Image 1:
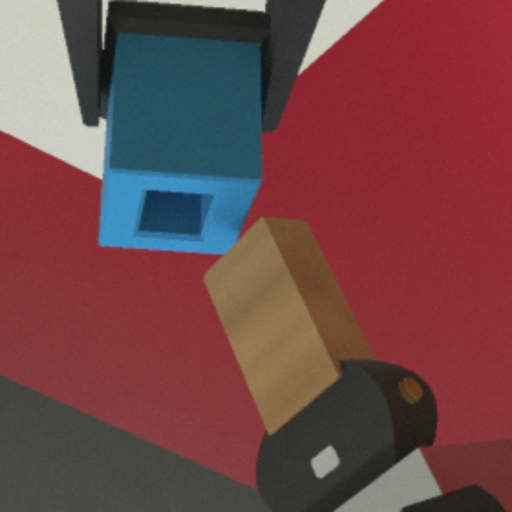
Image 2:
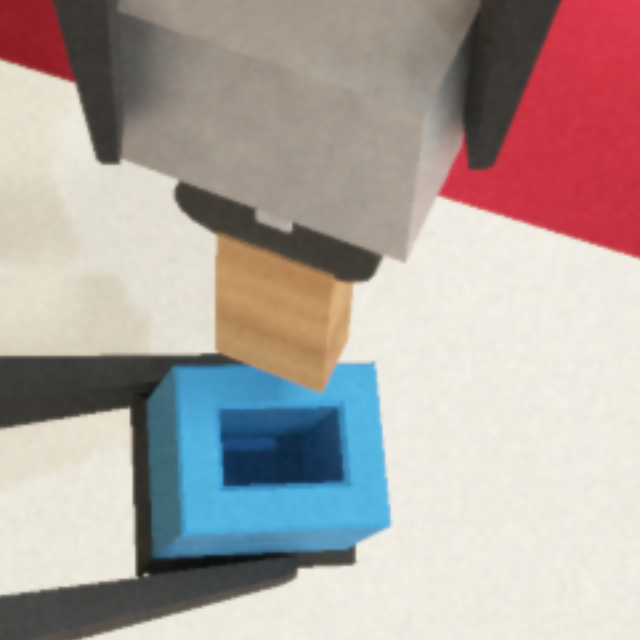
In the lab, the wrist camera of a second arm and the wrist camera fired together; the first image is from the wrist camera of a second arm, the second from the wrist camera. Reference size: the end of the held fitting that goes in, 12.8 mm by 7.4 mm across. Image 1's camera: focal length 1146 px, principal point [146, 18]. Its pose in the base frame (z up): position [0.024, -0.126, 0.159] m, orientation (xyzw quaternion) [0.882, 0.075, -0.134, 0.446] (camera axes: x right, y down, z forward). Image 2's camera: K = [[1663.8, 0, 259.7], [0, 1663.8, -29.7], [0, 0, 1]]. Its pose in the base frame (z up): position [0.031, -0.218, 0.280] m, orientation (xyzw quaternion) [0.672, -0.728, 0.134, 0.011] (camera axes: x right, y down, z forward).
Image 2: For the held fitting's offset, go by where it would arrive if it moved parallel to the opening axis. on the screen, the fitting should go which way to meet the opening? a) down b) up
a
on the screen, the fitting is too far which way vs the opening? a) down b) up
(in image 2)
b
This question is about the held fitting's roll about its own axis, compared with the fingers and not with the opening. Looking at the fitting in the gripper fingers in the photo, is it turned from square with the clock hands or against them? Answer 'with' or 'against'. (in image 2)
with
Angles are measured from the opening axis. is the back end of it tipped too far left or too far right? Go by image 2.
left
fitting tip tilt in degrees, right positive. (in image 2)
11
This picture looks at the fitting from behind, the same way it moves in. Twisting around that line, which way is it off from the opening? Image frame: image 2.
Clockwise.
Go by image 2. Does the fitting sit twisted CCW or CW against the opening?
It sits twisted 31° CW.
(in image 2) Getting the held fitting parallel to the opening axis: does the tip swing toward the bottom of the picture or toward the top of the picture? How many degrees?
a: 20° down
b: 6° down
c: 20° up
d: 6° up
c
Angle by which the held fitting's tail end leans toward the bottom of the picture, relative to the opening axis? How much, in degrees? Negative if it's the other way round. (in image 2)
-20
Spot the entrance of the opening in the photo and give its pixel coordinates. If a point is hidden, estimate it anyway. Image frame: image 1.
[174, 216]
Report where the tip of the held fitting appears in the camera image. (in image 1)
[253, 247]
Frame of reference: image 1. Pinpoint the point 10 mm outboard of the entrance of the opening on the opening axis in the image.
[172, 294]
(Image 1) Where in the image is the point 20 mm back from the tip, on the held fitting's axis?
[321, 396]
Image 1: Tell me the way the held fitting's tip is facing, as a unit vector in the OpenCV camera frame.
[-0.33, -0.71, 0.62]
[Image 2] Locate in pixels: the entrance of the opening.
[282, 444]
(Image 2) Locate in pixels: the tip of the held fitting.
[282, 348]
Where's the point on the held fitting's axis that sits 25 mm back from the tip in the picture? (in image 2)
[289, 205]
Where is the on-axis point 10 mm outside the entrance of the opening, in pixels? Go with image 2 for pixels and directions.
[304, 426]
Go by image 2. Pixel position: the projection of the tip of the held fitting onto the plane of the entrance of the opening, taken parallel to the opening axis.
[275, 355]
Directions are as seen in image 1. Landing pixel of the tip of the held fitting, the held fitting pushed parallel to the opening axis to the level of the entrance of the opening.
[253, 222]
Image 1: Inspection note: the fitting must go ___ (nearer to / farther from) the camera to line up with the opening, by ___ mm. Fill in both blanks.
Nearer to, 1.2 mm
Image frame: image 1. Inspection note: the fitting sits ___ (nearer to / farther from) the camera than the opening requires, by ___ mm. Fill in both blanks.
Farther from, 1.2 mm
